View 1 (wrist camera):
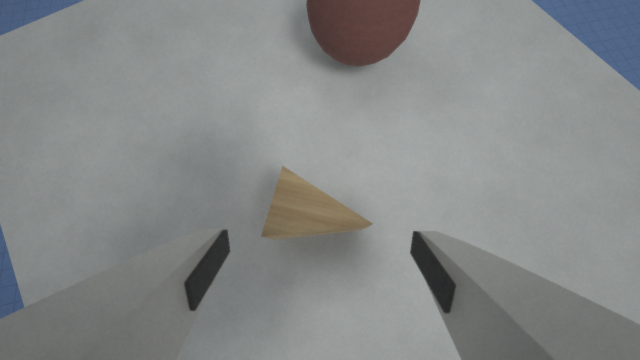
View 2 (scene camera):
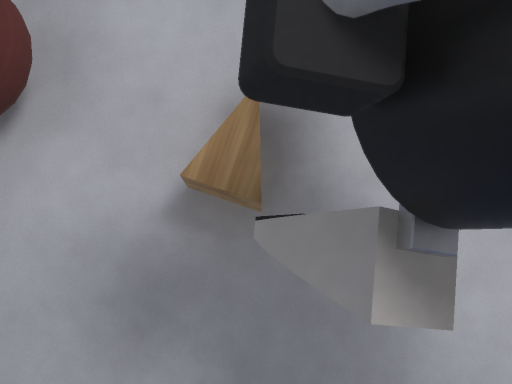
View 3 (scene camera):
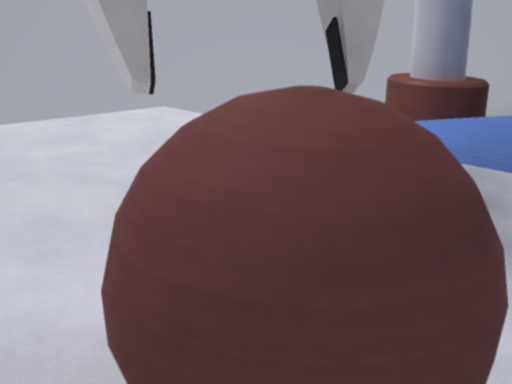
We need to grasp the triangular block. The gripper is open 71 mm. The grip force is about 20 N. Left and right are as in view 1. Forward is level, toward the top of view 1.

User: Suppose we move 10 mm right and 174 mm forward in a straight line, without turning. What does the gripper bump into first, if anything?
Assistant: The ball
